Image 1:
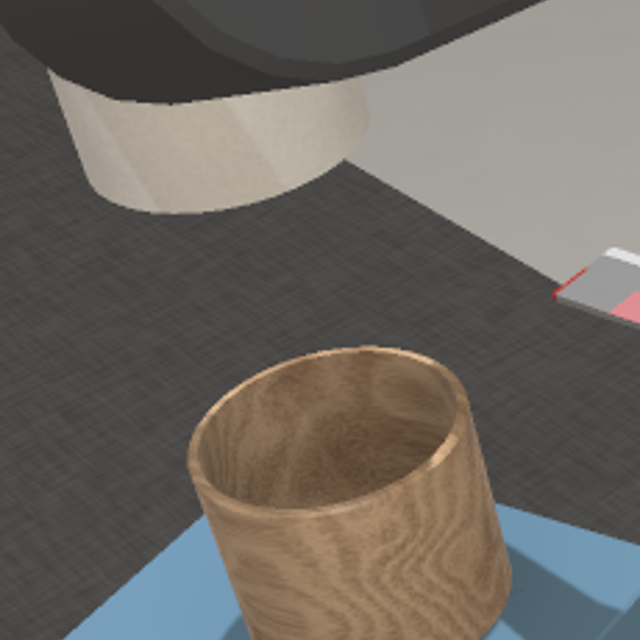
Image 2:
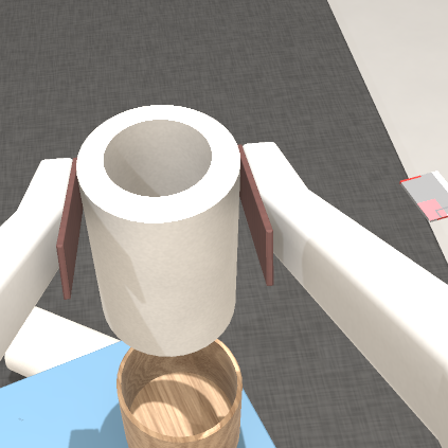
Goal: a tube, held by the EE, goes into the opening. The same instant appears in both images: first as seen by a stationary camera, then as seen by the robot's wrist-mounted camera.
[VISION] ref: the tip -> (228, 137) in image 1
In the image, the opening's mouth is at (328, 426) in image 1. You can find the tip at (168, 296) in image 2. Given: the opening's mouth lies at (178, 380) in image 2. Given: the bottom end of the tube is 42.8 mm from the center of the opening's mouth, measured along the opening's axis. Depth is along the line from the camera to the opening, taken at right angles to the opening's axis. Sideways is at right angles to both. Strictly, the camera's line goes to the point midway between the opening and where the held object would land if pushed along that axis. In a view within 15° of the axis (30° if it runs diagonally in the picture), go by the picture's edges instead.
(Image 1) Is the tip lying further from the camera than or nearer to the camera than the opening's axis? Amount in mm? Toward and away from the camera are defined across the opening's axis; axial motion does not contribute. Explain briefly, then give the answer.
Image 1: tip at (228, 137), opening at (328, 426)
Image 2: tip at (168, 296), opening at (178, 380)
Let g be the gap along the axis, d the offset away from image 1's camera, and s the offset to the right in image 1
s ≈ -1.0 mm
In image 1 it looks 35.0 mm out along the axis: 0.83 g + 0.56 d = 35.0
In image 2 it looks 19.8 mm out along the axis: 0.47 g + 0.83 d - 0.31 s = 19.8
Solving: g = 42.6 mm, d = -0.6 mm
=> nearer, 0.6 mm
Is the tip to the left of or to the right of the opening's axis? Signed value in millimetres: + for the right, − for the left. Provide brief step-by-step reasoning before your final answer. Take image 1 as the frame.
Tip at (228, 137), opening at (328, 426)
Gap along the axis ≈ 42.8 mm
Pushed straight in, it lands at (321, 431)
Its miss has a component of 8.2 px to the left
Scale that way ≈ 7.97 px/mm
Offset = 8.2 / 7.97 = 1.0 mm
=> -1.0
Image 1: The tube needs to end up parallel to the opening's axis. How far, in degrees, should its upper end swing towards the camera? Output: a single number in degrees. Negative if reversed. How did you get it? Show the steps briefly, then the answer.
Tip at (228, 137)
10 mm back along its center line: (204, 59)
If it were straight, that would be at (204, 59)
The difference has a component of 0.0 px nearer to the camera
At about 3.9 px/mm, that's 0.0 / 3.9 = 0.0 mm
Its upper end leans asin(0.0 / 10) = 0° that way
=> 0
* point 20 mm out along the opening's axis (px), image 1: (287, 297)
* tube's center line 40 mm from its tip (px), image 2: (159, 187)
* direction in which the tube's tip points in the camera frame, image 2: [0.10, 0.69, 0.71]
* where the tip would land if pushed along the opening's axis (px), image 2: (174, 381)
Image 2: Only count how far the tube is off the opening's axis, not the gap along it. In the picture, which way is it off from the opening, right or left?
left
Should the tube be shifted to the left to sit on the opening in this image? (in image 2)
No
